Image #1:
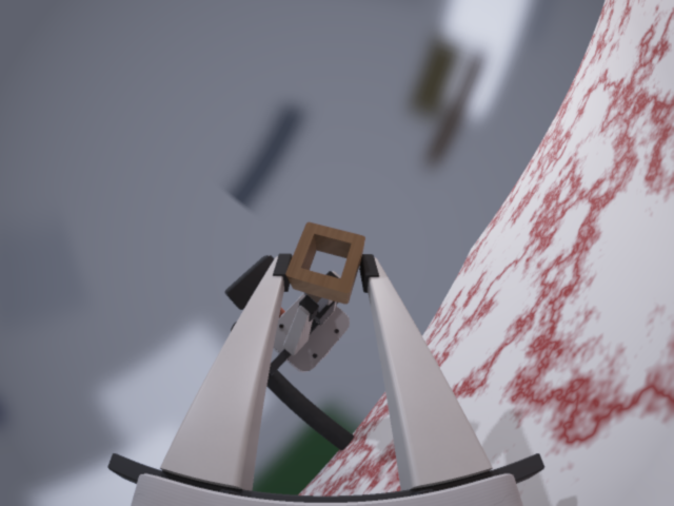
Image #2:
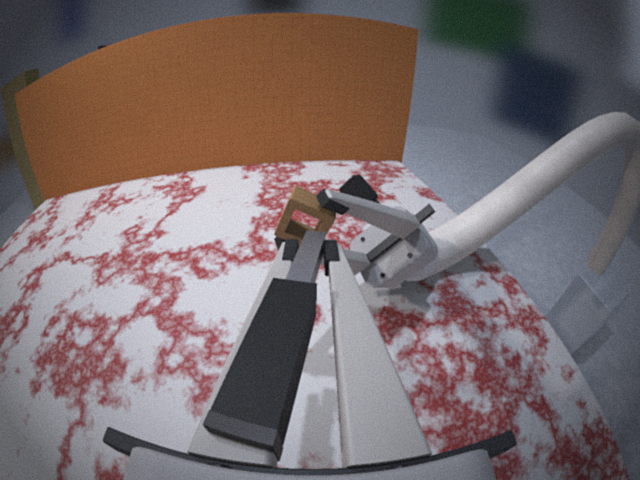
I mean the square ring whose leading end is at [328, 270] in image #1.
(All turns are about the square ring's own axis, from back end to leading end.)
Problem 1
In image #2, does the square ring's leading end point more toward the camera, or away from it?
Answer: toward

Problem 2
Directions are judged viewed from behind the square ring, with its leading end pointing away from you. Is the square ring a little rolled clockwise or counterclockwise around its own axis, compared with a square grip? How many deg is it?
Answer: 17° clockwise
